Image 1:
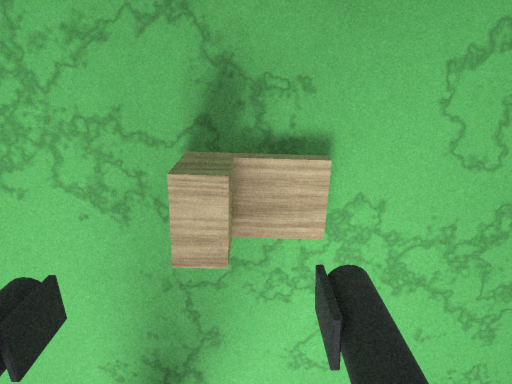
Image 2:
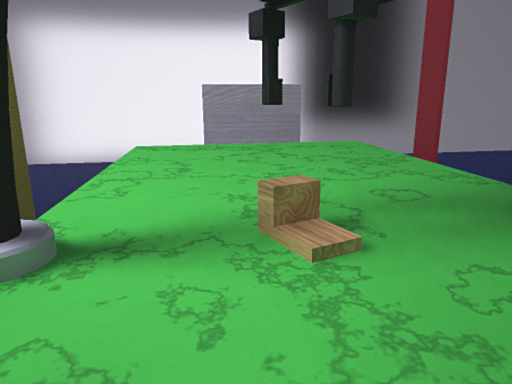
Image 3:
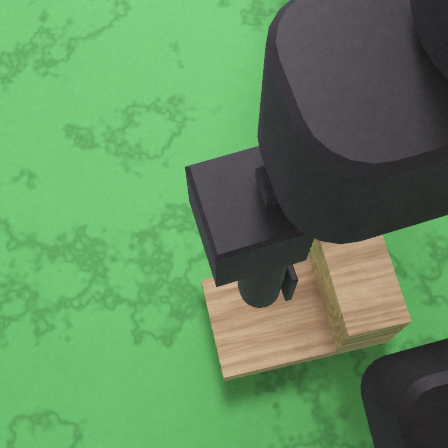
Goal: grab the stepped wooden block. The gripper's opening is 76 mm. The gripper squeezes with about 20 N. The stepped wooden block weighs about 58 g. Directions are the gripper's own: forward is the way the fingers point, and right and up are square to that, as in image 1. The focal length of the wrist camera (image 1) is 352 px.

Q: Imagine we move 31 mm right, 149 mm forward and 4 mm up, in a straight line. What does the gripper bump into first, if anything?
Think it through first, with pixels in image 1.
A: Path of the gripper's tip: (188, 291) to (269, 156)
Height above the table: 113 mm to -36 mm
After 85 mm, a finger hits the stepped wooden block at (169, 221).
Answer: The stepped wooden block

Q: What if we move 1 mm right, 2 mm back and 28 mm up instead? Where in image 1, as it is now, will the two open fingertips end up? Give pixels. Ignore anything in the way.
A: (40, 213) and (321, 202)

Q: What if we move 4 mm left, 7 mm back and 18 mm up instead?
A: (17, 255) and (304, 244)

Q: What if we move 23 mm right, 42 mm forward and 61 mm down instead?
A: (184, 350) and (346, 344)

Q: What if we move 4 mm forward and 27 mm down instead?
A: (86, 356) and (311, 348)

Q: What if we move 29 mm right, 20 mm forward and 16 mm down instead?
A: (177, 297) and (383, 289)
